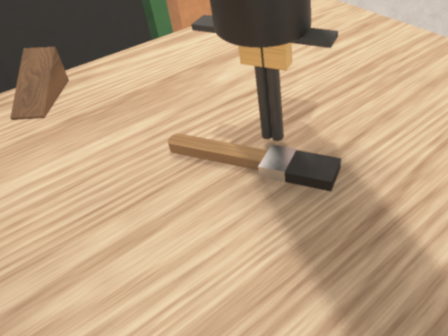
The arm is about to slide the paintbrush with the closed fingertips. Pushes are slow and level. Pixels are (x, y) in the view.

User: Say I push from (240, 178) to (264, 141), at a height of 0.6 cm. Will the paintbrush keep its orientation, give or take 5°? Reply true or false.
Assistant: false
